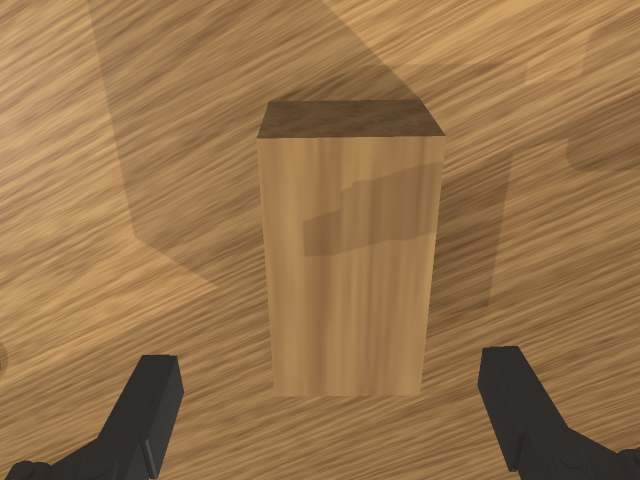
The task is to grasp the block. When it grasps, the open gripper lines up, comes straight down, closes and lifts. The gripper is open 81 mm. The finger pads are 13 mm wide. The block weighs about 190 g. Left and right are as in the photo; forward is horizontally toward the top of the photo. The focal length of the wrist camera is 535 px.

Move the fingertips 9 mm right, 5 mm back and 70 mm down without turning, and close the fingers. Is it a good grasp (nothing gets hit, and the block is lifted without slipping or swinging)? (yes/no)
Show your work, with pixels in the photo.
Open fingertips: (246, 259) and (453, 254)
Their height above the table: 31 mm
Way in: clear.
The fingers overlap it by 18 mm from their tips.
Width at the pads: 59 mm
Once gripped, the pads press on it head-on.
Weight: about 190 g
Center of mass: (346, 251), 2 mm horizontally from the middle of where it's gripped
The pads can hold that.
Answer: yes

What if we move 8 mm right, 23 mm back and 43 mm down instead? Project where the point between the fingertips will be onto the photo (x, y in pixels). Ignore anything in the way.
(349, 336)

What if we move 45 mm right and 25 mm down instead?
(473, 315)
